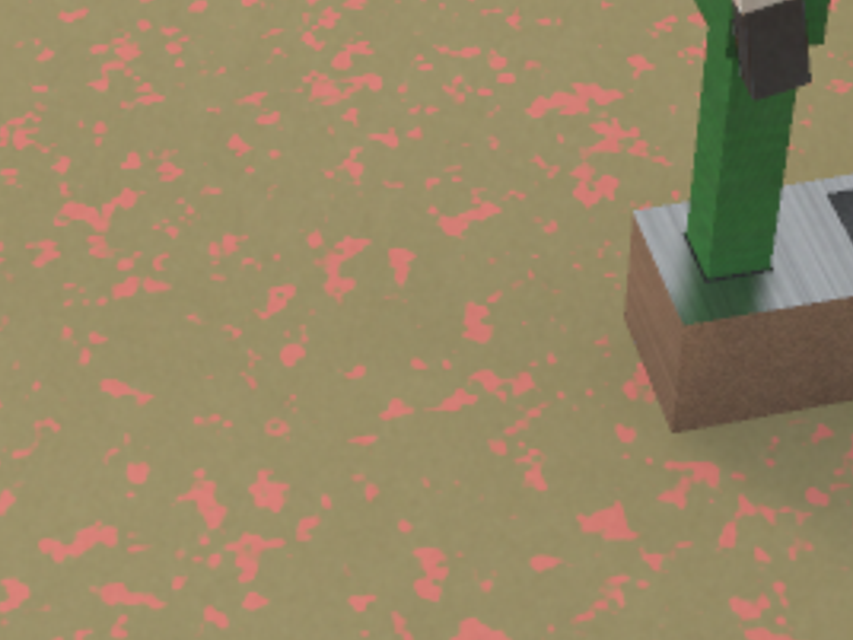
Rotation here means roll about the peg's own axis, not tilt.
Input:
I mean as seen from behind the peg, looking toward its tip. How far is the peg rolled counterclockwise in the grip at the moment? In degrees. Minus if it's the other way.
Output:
0
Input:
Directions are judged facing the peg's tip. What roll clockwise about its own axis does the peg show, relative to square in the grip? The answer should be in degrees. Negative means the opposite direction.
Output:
0
